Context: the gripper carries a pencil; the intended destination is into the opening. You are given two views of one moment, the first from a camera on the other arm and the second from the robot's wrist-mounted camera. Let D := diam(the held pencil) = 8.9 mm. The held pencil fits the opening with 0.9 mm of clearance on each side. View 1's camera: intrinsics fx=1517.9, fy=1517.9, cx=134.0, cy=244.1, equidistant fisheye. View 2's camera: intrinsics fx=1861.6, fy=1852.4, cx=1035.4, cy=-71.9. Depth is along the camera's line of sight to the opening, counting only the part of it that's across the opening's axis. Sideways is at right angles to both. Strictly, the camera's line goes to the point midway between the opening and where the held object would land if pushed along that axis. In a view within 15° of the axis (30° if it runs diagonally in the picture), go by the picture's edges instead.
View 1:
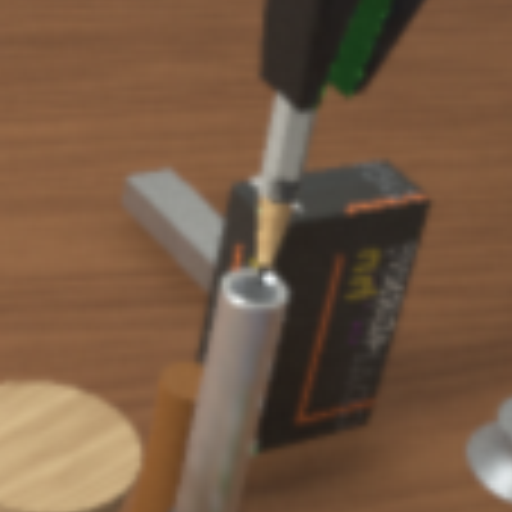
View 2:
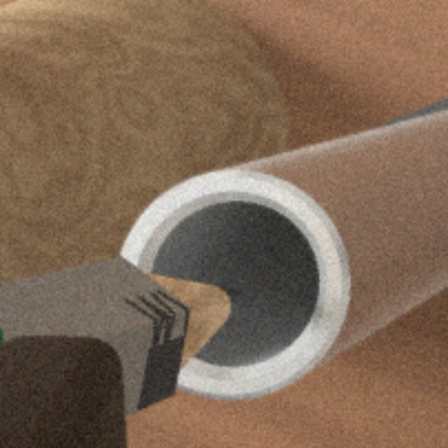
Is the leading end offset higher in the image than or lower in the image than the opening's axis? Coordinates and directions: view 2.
Lower

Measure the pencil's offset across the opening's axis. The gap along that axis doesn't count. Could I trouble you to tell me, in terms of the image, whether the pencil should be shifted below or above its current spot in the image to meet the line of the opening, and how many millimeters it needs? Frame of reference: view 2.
Above, 0.8 mm

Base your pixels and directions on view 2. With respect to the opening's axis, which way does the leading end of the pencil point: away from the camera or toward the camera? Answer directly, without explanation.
Away

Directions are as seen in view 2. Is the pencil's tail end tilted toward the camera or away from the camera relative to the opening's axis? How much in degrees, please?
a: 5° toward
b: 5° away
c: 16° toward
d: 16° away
a

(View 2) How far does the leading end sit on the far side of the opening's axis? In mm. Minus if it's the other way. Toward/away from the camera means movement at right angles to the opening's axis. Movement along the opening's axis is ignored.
-0.3

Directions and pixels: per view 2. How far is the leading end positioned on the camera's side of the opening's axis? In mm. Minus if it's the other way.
+0.3

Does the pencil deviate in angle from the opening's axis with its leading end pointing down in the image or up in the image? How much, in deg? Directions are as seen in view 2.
Down, 2°

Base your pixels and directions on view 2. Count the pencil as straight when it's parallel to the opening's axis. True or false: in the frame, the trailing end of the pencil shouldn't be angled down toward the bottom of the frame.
False
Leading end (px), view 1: [260, 284]
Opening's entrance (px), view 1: [255, 287]
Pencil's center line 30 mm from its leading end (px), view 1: [286, 157]
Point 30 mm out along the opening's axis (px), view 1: [281, 166]
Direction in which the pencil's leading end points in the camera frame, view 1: [-0.14, 0.88, 0.46]
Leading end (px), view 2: [235, 298]
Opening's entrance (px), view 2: [231, 285]
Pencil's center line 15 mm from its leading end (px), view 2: [149, 327]
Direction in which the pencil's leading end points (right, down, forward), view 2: [-0.11, 0.09, 0.99]
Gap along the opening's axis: 1.1 mm
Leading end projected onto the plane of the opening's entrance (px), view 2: [241, 295]
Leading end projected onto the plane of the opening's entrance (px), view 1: [259, 288]
